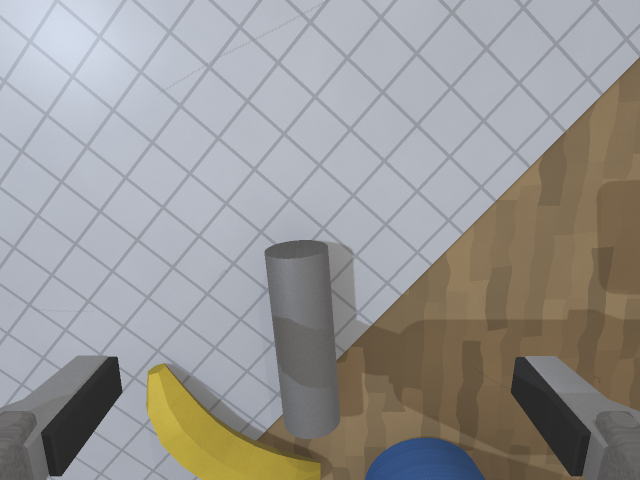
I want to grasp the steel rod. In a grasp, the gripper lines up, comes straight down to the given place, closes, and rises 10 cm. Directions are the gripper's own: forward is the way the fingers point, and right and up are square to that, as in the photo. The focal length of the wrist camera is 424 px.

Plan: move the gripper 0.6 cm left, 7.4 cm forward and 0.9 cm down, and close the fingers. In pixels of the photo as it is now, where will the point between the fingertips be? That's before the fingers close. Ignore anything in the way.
[304, 296]

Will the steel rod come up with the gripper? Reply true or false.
true
